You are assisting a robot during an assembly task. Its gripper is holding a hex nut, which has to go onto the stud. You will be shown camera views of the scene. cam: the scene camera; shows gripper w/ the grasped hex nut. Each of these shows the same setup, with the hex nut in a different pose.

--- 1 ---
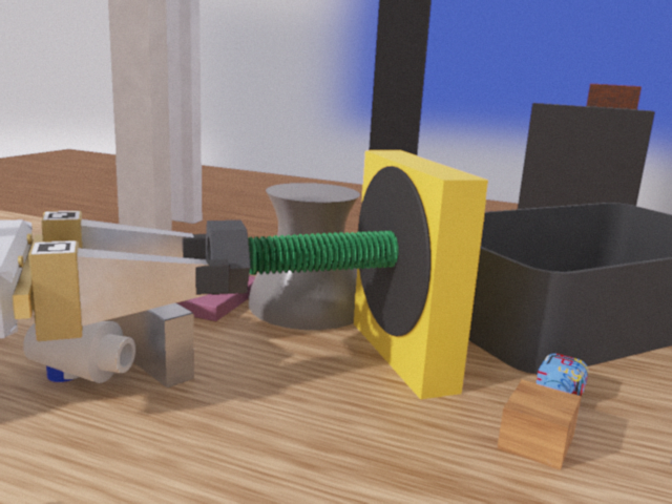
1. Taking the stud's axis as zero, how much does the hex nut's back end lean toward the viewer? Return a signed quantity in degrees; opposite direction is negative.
-2
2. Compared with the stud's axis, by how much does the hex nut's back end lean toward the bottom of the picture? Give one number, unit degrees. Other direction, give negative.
0
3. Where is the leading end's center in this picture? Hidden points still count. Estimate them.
[244, 255]
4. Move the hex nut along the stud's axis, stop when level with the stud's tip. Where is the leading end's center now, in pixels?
[249, 255]
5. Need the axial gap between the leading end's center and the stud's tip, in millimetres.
2.6 mm

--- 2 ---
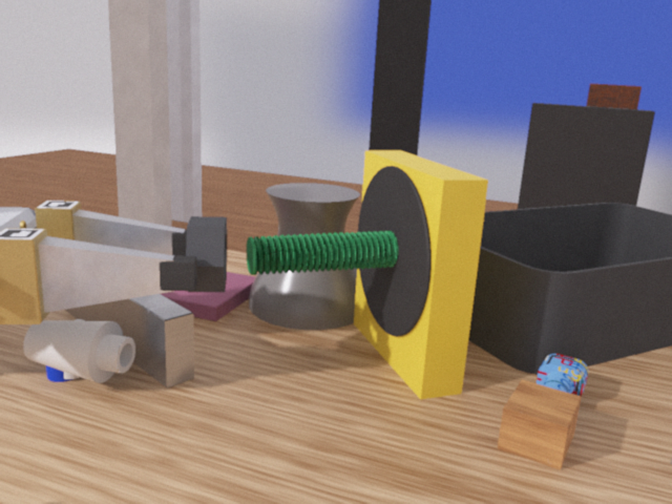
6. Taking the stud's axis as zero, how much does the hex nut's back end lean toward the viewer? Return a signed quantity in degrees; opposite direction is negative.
-11
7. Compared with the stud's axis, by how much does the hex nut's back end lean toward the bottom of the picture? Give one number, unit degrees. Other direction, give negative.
-4
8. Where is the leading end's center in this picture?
[225, 254]
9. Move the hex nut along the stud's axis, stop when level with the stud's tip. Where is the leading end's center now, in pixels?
[251, 253]
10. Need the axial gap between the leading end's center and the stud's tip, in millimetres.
12.4 mm

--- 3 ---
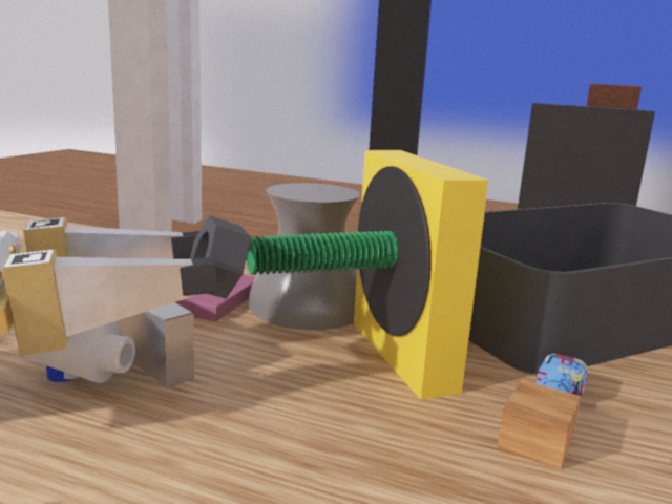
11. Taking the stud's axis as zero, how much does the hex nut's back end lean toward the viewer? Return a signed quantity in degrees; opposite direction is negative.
+9
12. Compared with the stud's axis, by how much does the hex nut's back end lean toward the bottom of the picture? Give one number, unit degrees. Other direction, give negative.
-19
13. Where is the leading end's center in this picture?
[234, 261]
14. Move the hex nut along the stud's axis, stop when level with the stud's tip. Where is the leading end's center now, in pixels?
[252, 260]
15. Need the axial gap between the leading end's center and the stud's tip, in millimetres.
8.9 mm

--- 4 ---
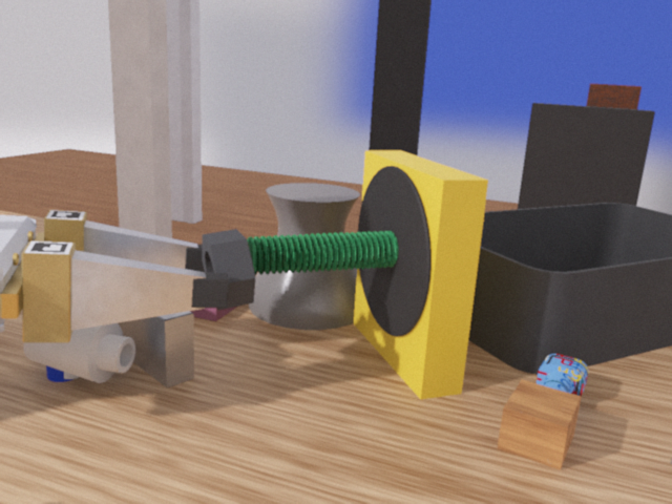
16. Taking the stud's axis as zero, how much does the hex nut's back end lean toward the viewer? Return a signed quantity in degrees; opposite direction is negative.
+2
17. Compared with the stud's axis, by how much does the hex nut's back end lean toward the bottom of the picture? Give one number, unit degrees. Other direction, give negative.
+8
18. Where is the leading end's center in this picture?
[245, 265]
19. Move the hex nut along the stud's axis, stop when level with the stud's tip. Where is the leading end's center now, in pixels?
[253, 265]
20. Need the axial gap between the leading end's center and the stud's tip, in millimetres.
3.8 mm

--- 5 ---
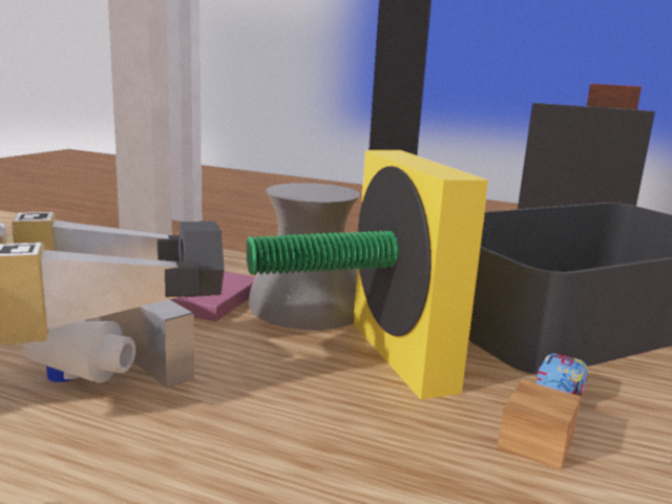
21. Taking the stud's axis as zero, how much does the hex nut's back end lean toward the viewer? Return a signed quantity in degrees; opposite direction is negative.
0
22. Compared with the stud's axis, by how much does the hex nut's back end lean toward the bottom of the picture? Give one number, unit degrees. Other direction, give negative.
0
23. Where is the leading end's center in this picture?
[218, 257]
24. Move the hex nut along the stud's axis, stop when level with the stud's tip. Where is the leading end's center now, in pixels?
[249, 255]
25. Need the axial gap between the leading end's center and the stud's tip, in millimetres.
15.3 mm

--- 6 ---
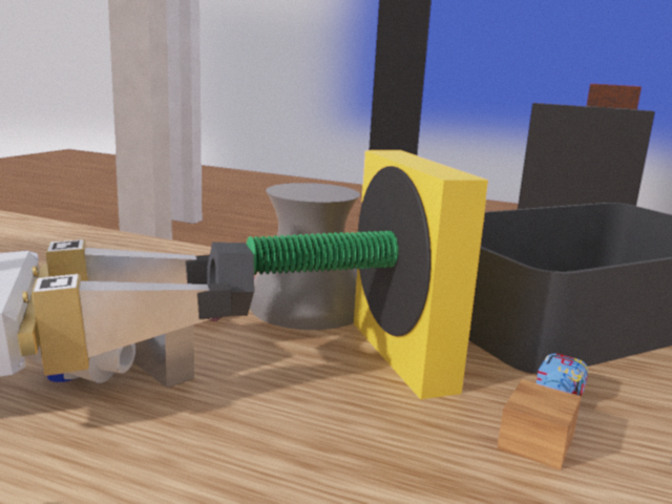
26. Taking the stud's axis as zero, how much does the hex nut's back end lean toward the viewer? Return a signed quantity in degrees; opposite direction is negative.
+1
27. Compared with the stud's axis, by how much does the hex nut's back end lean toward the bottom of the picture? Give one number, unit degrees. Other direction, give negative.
-4
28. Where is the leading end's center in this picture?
[247, 278]
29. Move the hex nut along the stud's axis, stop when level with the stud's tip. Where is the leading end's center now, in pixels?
[249, 278]
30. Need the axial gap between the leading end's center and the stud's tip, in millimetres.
1.3 mm

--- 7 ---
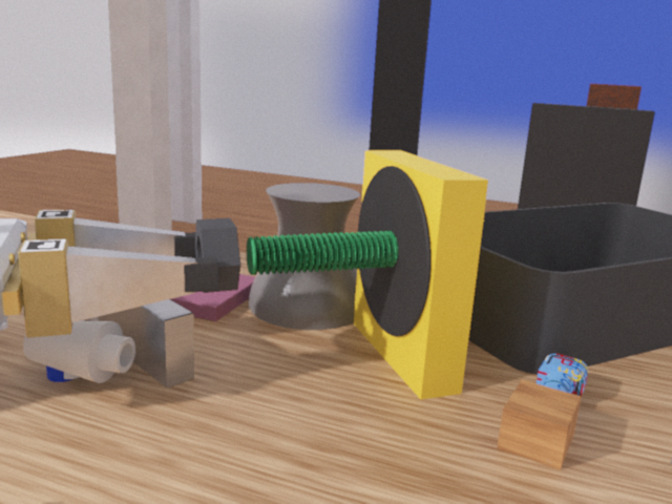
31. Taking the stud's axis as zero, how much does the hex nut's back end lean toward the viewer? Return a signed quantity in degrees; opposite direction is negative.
0
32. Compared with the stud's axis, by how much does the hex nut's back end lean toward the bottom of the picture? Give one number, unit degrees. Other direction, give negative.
+1
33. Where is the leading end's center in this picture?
[234, 253]
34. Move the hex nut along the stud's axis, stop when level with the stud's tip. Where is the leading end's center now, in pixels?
[247, 252]
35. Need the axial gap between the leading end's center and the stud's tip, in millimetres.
6.5 mm

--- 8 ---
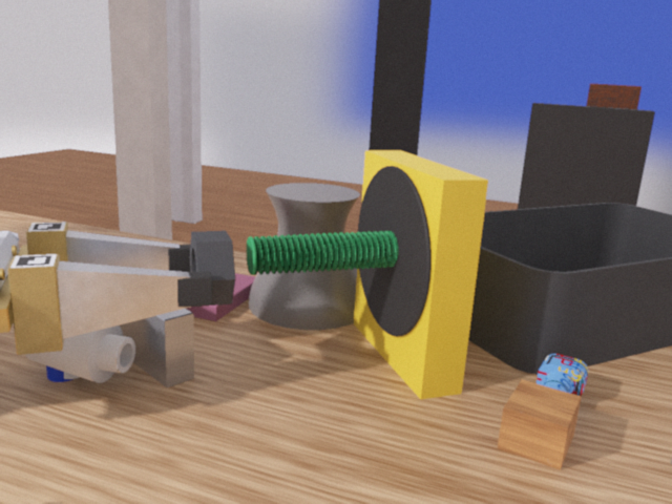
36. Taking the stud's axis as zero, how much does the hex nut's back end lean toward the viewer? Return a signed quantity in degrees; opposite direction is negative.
0
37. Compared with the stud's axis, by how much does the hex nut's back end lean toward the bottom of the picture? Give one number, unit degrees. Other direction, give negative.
0
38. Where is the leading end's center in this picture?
[229, 266]
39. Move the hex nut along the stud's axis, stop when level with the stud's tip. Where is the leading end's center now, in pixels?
[249, 265]
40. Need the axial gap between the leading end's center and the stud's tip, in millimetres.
9.9 mm
